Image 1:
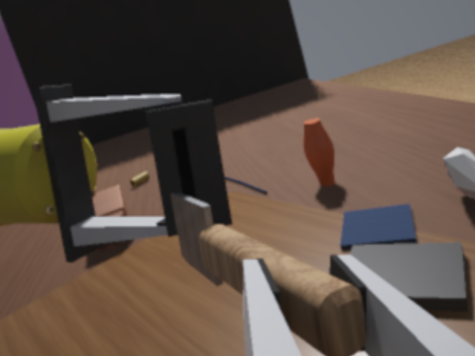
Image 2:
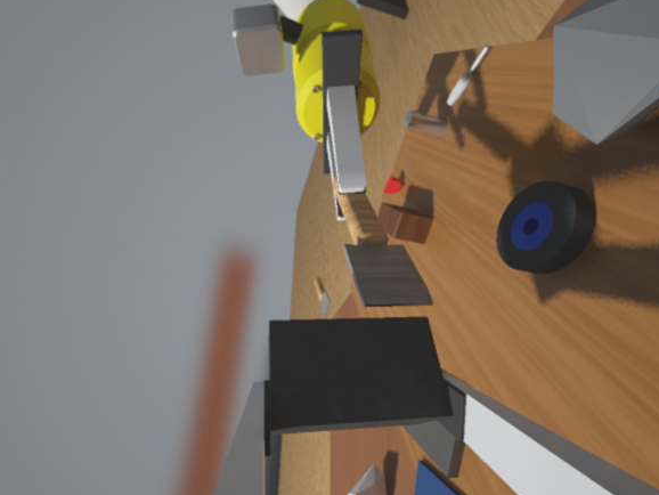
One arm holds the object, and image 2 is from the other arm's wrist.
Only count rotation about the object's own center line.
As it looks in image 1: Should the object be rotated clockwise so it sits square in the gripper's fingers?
yes
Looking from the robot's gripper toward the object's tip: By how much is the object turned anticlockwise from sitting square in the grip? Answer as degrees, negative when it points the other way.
10
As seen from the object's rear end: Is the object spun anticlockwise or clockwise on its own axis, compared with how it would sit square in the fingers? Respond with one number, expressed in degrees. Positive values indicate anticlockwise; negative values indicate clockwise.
10
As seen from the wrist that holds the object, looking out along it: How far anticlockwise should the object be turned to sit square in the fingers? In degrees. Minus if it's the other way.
-10
